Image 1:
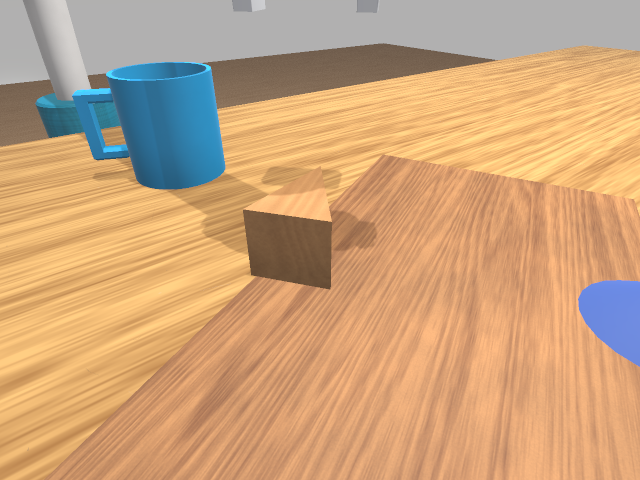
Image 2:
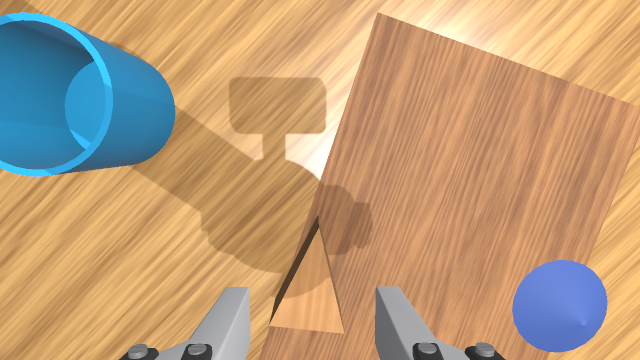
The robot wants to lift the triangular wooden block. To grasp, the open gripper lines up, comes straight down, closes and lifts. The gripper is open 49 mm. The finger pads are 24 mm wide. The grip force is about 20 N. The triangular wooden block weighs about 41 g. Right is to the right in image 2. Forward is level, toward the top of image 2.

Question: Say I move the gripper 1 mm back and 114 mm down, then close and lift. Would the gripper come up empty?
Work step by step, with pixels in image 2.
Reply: Open fingertips: (277, 242) and (348, 242)
Their height above the table: 17 mm
Way in: clear.
The fingers overlap it by 27 mm from their tips.
Width at the pads: 20 mm
Once gripped, the pads press on it about 20° from head-on.
Weight: about 41 g
Center of mass: (310, 283), 26 mm horizontally from the middle of where it's gripped
The pads can hold that.
Answer: No

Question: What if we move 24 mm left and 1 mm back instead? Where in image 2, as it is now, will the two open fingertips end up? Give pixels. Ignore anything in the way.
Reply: (187, 318) and (313, 318)

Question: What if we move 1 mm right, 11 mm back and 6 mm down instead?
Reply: (255, 335) and (375, 335)

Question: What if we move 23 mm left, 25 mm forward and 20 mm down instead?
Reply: (204, 240) and (316, 240)

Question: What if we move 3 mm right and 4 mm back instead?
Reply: (256, 325) and (381, 324)

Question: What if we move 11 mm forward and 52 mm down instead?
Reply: (265, 251) and (359, 251)

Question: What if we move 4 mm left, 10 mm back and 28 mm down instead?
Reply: (252, 309) and (357, 309)

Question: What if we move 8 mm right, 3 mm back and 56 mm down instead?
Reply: (282, 274) and (373, 274)

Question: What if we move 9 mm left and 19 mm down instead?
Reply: (236, 296) and (347, 296)
